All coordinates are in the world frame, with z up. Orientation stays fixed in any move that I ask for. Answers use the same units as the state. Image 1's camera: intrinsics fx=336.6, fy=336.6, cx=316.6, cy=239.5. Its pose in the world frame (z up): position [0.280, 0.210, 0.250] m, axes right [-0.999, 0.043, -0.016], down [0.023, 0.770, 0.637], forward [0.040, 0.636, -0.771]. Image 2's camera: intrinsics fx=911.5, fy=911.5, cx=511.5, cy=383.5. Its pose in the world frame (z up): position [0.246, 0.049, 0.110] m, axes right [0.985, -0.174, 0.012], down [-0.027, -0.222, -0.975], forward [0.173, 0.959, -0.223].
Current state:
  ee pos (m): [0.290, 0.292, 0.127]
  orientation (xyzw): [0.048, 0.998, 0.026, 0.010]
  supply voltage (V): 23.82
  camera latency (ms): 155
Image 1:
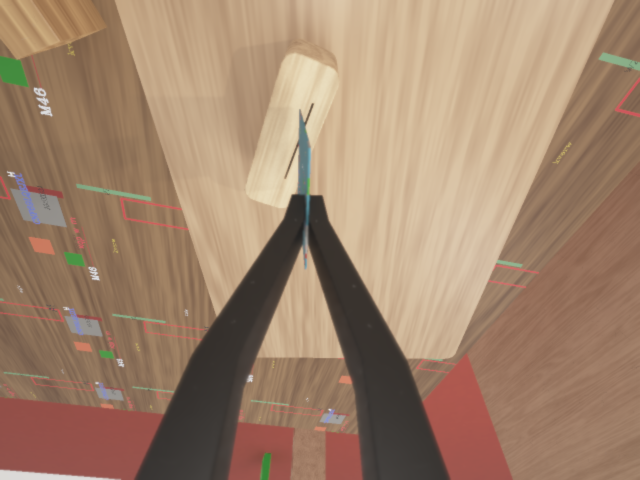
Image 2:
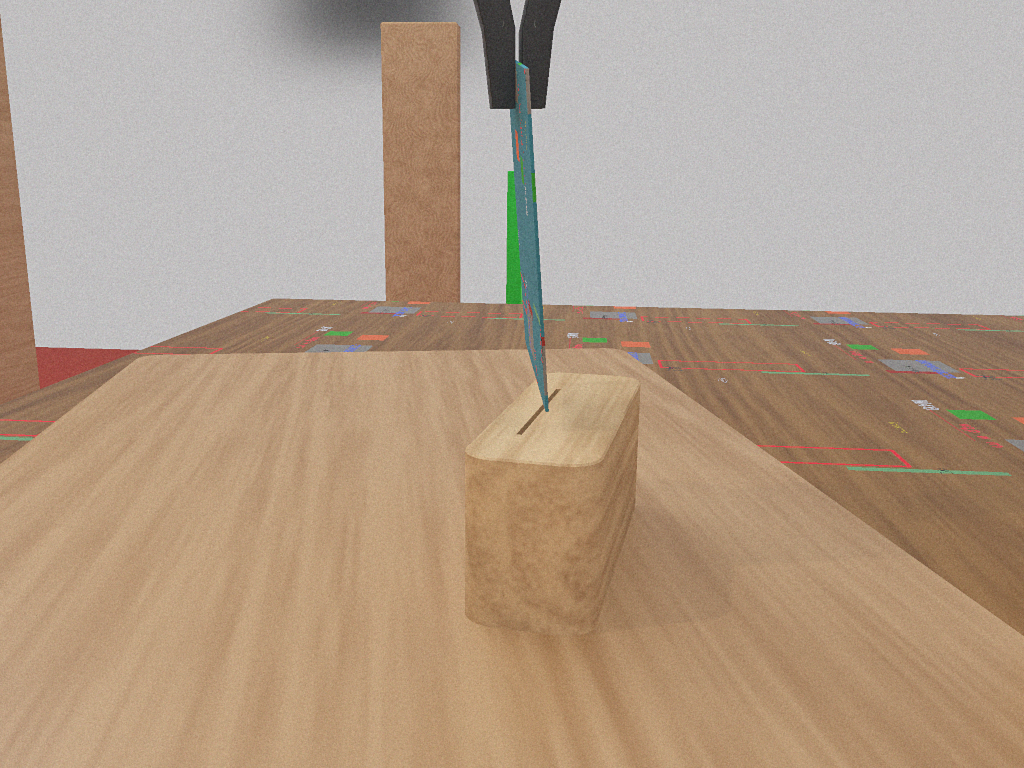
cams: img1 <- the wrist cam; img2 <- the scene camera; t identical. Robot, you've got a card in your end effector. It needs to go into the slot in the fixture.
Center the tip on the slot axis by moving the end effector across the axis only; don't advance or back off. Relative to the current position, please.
[0.001, -0.003, 0.000]

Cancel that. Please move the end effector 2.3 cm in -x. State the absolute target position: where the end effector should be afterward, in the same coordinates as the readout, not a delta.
[0.267, 0.292, 0.127]
